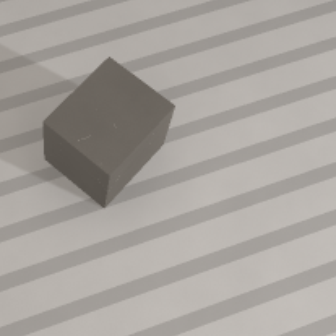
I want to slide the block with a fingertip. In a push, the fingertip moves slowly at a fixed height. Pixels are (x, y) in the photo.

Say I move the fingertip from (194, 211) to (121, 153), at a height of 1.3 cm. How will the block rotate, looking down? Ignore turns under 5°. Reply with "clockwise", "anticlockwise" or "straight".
straight
